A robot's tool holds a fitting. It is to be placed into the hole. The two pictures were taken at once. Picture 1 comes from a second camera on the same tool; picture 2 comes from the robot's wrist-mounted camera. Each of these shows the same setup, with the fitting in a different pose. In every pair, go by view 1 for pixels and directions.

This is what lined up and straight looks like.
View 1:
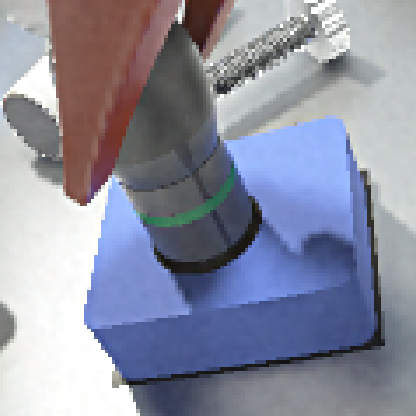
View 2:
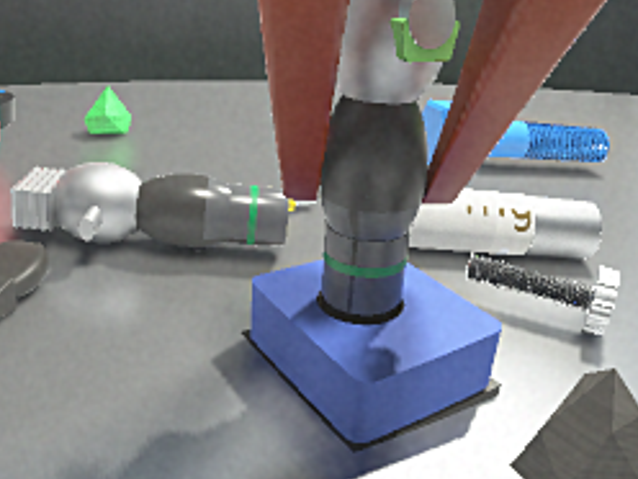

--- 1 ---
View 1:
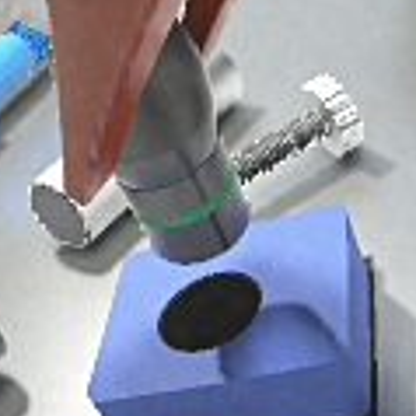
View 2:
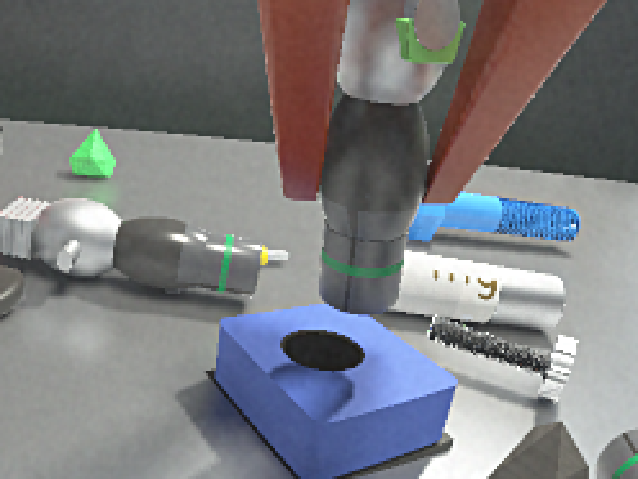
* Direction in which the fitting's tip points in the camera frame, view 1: [0.43, 0.75, 0.50]
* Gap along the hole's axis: 15.0 mm

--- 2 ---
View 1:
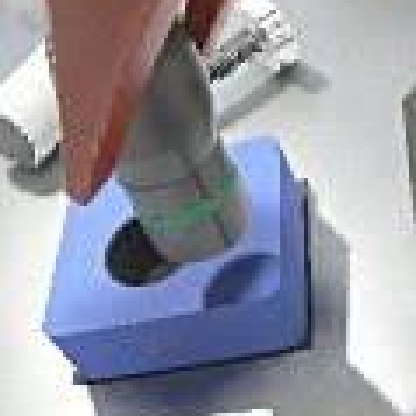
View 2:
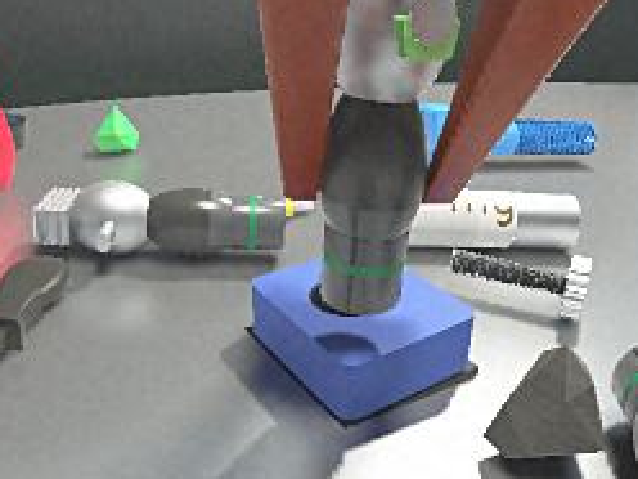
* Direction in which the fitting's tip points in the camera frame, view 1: [0.44, 0.75, 0.50]
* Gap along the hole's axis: 9.6 mm

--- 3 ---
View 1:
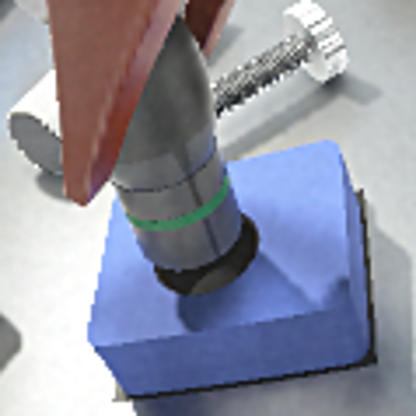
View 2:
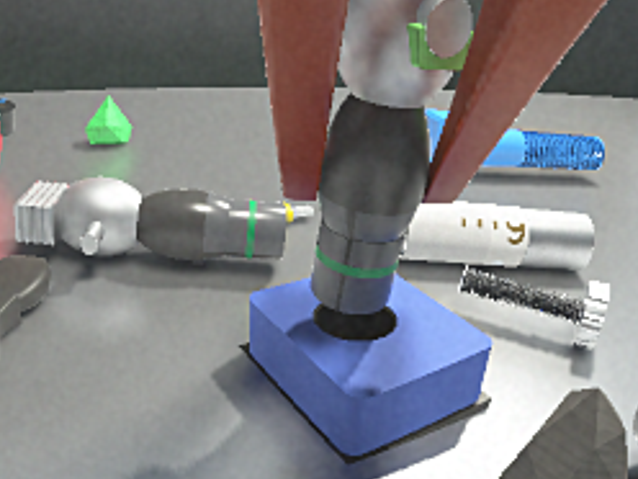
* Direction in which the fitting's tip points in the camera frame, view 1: [0.36, 0.79, 0.50]
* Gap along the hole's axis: 7.3 mm
